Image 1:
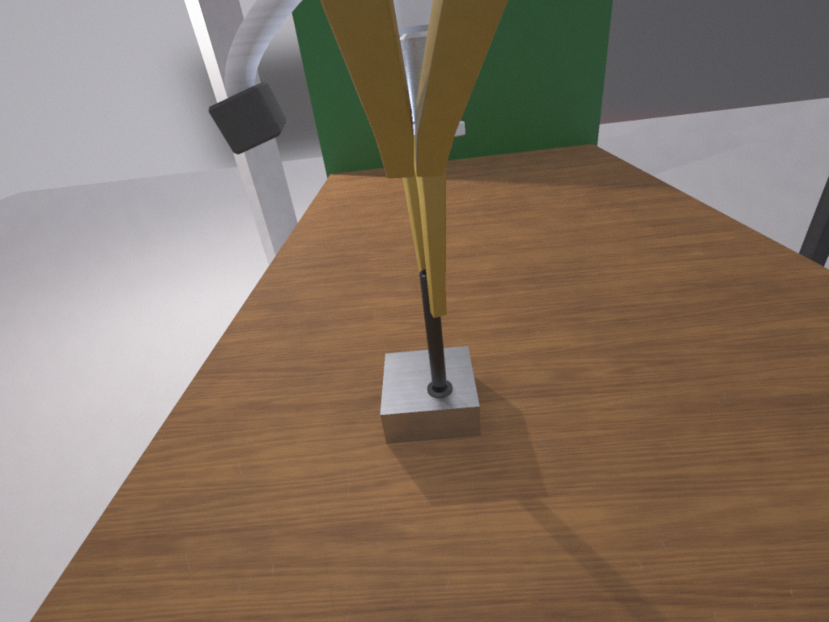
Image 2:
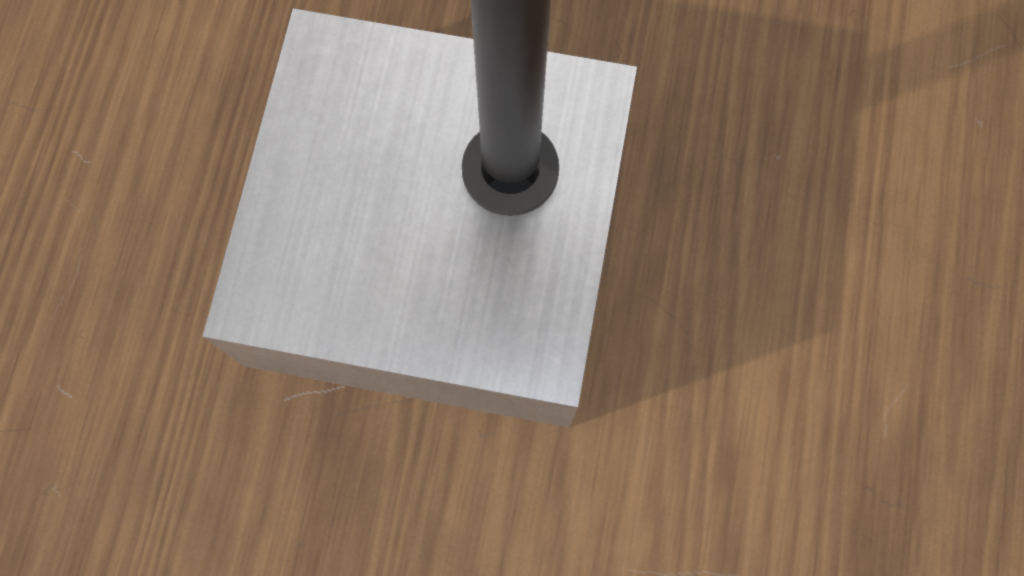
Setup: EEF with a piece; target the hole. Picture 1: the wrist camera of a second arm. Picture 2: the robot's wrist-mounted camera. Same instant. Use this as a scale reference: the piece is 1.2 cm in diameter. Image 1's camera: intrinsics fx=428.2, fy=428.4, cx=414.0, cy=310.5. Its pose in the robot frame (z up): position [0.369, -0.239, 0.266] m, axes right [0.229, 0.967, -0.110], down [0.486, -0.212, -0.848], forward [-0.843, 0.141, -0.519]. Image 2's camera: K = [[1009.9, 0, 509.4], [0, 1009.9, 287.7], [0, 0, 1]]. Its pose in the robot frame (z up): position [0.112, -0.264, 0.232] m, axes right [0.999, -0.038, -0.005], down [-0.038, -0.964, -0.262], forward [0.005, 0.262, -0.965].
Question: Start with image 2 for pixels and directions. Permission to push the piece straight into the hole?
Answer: Yes. It's lined up and straight, so guide it straight in.
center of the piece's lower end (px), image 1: (439, 382)
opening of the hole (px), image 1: (439, 387)
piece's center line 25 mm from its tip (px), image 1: (436, 357)
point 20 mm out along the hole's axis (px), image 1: (437, 368)
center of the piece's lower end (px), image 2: (510, 155)
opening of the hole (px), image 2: (510, 166)
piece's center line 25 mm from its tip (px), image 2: (510, 101)
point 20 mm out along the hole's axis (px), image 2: (510, 126)
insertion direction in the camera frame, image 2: [0.00, 0.26, 0.97]
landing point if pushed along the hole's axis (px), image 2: (510, 165)
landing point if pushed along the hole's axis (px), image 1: (439, 387)
